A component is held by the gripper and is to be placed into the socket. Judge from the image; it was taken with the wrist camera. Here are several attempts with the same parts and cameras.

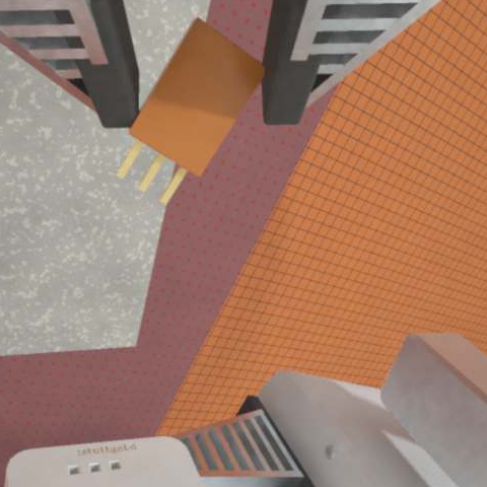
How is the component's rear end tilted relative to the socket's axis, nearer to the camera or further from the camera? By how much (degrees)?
7.9° further
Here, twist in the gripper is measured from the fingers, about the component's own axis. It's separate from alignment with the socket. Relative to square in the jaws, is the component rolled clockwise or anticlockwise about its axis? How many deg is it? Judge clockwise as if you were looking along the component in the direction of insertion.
9.2° anticlockwise
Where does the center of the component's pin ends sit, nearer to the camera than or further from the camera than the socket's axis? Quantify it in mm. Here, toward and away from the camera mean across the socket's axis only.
6.7 mm further
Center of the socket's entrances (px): [94, 467]
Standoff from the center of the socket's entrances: 69.9 mm

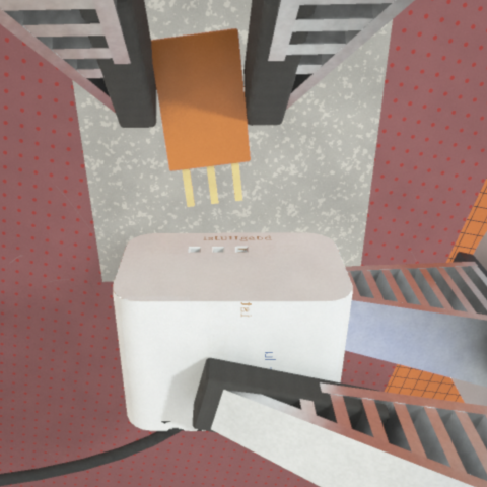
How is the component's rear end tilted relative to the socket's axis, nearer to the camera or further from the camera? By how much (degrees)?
5.1° further
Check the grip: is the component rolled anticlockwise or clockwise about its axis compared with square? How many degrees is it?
0.3° clockwise
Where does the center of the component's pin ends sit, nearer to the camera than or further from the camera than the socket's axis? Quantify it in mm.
2.3 mm further
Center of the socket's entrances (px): [218, 249]
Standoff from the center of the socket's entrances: 9.9 mm
